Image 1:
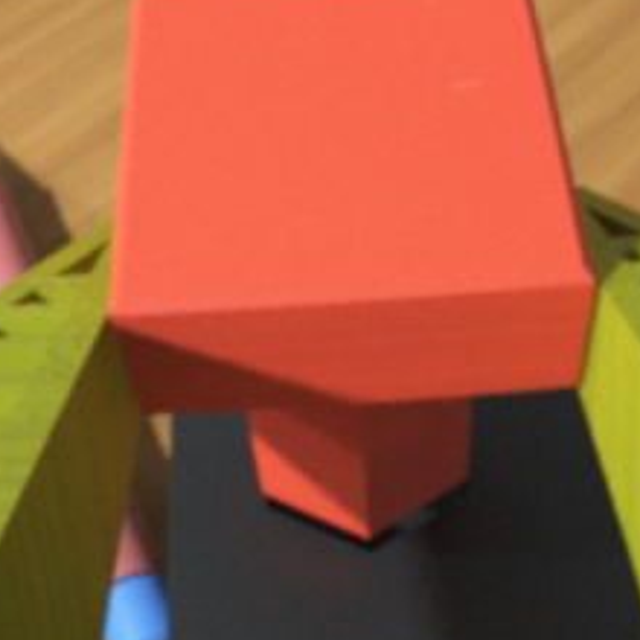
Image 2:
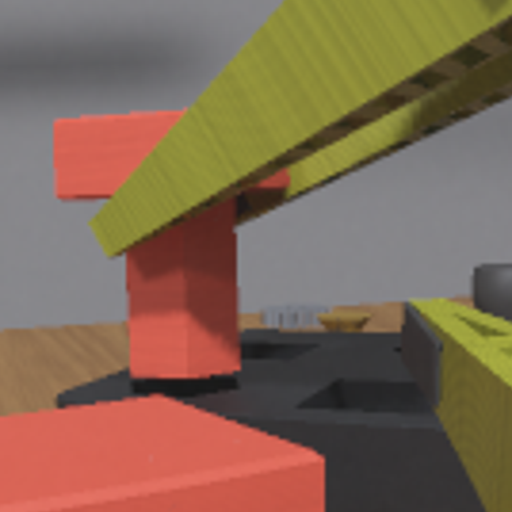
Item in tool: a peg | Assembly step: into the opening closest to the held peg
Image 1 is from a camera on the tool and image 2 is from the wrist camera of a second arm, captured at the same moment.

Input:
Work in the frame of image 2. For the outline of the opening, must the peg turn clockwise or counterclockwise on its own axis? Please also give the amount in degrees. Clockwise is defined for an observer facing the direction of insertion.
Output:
0.0 deg
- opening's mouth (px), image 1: (363, 451)
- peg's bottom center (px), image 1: (361, 435)
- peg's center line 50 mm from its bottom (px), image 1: (342, 161)
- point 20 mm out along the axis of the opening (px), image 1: (357, 364)
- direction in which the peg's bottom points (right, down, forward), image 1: [0.06, 0.69, 0.72]
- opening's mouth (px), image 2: (184, 384)
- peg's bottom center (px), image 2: (183, 367)
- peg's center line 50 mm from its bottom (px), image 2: (174, 144)
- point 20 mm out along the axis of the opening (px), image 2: (181, 297)
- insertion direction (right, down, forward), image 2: [0.04, 1.00, 0.07]
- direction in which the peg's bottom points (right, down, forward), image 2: [0.04, 1.00, 0.07]
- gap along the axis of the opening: 0.0040 m
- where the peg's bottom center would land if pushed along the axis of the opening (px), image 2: (184, 384)
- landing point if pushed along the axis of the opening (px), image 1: (362, 451)
